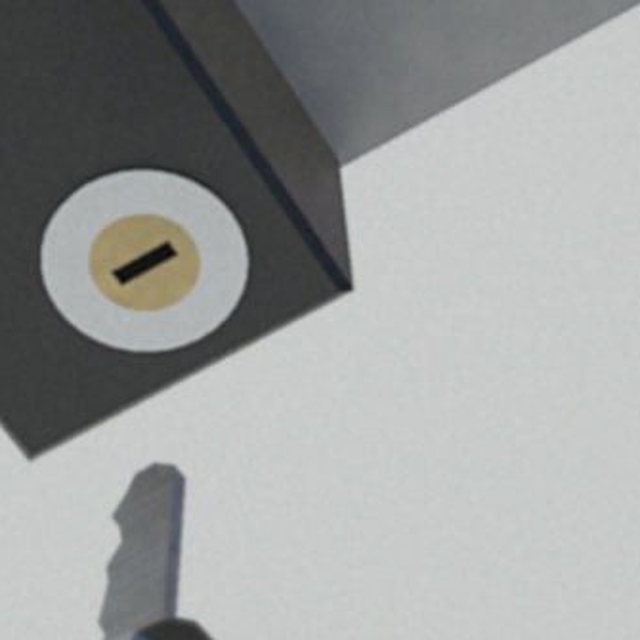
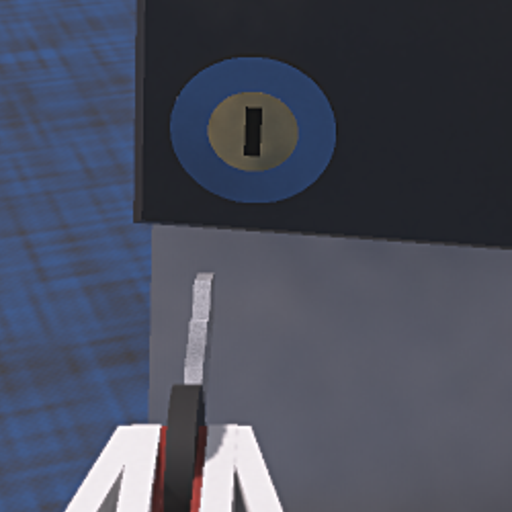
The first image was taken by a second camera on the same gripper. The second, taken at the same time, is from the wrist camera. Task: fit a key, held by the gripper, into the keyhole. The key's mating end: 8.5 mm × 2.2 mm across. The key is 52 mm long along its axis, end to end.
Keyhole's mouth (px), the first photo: [144, 263]
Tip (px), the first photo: [150, 474]
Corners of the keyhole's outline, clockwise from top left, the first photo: [110, 271], [168, 239], [179, 254], [121, 286]
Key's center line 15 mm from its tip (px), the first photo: [143, 553]
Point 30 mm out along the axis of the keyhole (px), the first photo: [135, 387]
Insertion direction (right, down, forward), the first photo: [-0.02, -0.51, 0.86]
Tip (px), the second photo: [206, 281]
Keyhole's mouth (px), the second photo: [253, 131]
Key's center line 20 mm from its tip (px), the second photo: [197, 368]
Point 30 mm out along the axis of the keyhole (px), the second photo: [239, 230]
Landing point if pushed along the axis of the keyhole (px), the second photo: [230, 131]
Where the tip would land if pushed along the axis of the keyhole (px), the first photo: [161, 283]

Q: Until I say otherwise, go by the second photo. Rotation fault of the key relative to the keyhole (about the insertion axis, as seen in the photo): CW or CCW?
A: CCW

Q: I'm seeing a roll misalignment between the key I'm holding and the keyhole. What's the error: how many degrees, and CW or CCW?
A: 4° CCW

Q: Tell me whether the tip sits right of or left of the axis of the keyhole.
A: Left

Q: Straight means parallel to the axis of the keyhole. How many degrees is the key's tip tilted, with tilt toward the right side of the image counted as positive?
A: -2°

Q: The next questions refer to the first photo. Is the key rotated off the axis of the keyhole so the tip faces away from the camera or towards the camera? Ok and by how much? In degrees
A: 1 deg away

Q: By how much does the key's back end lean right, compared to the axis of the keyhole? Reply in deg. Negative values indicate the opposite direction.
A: -1
